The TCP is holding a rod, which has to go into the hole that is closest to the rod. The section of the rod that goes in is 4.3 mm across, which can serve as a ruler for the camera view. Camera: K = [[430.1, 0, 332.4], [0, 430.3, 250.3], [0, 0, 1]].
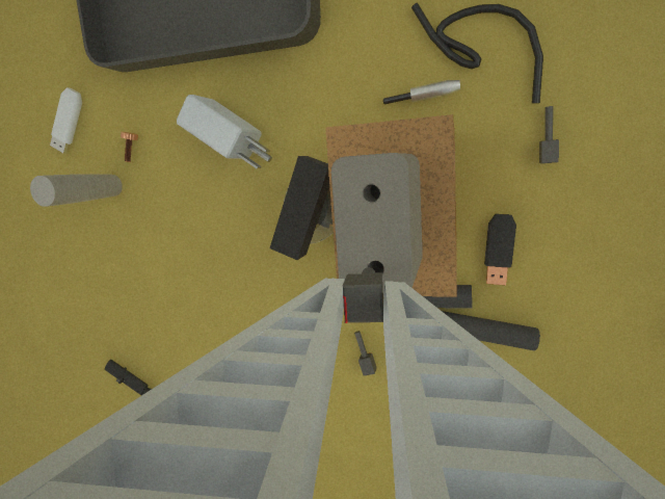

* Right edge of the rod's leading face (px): [375, 274]
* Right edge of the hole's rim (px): [383, 269]
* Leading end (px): [368, 274]
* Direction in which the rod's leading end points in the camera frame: [0.12, -0.16, 0.98]
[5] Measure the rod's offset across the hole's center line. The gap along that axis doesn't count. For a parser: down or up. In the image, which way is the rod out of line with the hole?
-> down
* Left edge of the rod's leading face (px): [361, 274]
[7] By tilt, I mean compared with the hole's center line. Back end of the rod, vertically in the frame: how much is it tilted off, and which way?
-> 3°, up
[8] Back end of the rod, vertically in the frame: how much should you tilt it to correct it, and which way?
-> 3°, down
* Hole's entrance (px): [375, 269]
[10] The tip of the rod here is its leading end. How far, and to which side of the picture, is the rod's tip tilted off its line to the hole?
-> 9° to the left
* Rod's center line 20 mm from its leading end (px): [365, 290]
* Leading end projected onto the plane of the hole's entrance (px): [371, 271]
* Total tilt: 9°
